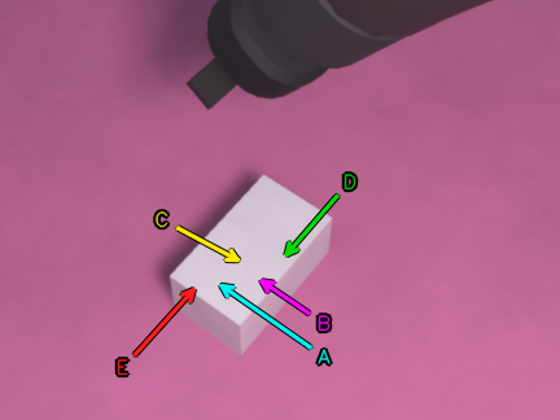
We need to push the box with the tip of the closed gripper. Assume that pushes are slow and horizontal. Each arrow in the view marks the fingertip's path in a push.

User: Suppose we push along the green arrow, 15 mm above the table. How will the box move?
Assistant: It slides, and turns clockwise by about 20° (seen from above).
